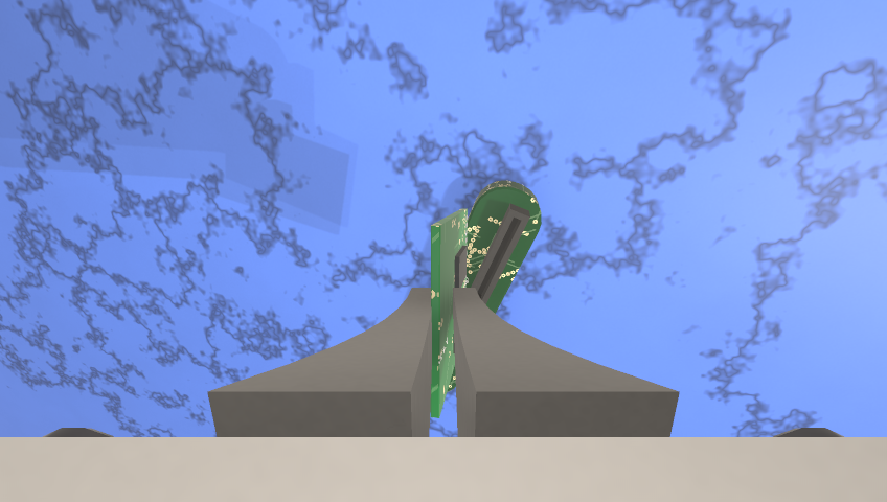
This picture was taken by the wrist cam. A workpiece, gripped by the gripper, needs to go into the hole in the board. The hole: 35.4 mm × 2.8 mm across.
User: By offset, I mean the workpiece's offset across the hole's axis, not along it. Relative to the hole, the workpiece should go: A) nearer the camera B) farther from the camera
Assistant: B
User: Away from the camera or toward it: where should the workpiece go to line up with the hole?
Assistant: Away from it
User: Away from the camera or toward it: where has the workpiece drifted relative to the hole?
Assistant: Toward it
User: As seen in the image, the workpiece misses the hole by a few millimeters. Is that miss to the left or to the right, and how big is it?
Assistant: To the left, 9.6 mm
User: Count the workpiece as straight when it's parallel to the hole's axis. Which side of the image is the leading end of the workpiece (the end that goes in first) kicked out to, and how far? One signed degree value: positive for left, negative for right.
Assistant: -2°
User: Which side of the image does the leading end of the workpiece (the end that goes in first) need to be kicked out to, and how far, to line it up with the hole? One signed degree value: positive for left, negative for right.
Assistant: 2°
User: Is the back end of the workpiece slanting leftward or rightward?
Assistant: It slants leftward.
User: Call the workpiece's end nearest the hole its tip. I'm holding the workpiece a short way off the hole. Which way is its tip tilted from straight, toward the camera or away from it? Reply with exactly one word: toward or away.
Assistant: away
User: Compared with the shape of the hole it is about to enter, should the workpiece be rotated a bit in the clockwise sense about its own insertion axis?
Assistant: Yes
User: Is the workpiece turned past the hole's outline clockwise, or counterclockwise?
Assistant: counterclockwise
